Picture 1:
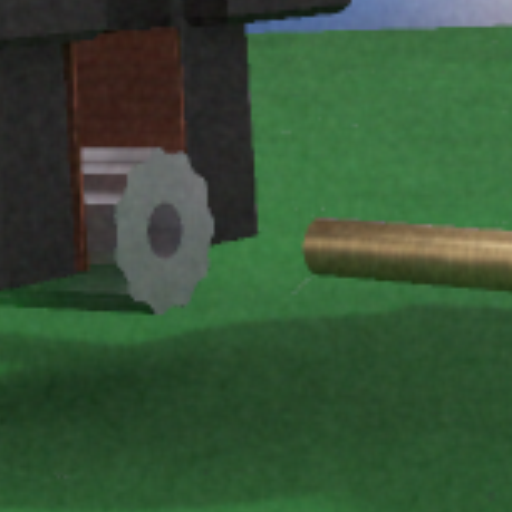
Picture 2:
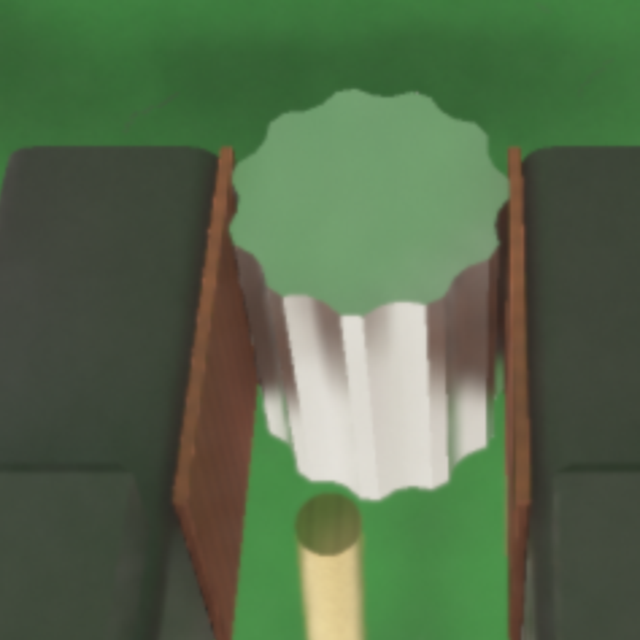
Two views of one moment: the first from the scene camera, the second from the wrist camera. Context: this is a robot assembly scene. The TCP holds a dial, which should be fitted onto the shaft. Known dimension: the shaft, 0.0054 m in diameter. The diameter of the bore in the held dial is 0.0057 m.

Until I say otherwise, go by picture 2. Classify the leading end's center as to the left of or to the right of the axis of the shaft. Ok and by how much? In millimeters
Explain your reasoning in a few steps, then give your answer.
Leading end at (384, 387), shaft at (328, 524)
Gap along the axis ≈ 22.2 mm
Pushed straight on, it lands at (384, 519)
Its miss has a component of 56.0 px to the right
Scale that way ≈ 12.5 px/mm
Offset = 56.0 / 12.5 = 4.5 mm
So: right, 4.5 mm
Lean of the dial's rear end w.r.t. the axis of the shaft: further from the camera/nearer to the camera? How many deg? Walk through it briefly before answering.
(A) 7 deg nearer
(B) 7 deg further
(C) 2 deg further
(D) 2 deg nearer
If it were straight, the dial would be seen about 28° from end-on
It's seen about 30° from end-on
Its rear end leans 30 - 28 = 2° further from the camera, so its leading end points nearer to the camera
So: C
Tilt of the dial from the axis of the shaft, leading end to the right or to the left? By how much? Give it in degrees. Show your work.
Leading end at (384, 387)
20 mm back along its center line: (370, 217)
If it were straight, that would be at (383, 227)
The difference has a component of 12.4 px to the left
At about 16.68 px/mm, that's 12.4 / 16.68 = 0.7 mm
Its rear end leans asin(0.7 / 20) = 2° that way, so its leading end points to the right
So: right, 2 deg
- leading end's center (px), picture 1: (165, 230)
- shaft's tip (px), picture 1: (320, 246)
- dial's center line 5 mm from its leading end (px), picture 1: (125, 229)
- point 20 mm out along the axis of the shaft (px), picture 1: (153, 233)
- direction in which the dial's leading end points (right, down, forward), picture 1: [0.76, -0.02, -0.65]
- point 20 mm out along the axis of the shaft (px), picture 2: (320, 406)
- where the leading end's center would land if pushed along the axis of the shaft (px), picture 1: (348, 245)
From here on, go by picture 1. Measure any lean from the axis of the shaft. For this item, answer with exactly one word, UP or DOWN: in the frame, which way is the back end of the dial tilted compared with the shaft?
DOWN
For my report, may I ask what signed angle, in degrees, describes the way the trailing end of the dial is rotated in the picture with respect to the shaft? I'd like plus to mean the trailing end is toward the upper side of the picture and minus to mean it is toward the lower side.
-2°
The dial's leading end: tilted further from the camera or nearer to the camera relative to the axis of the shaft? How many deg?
further, 2 deg
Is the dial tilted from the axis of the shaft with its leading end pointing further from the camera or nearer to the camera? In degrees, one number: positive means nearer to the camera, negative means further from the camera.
-2
